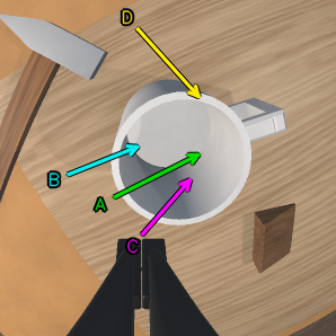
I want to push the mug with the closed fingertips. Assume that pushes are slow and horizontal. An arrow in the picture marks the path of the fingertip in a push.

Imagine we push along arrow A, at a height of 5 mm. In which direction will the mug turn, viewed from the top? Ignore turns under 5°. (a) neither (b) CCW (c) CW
b
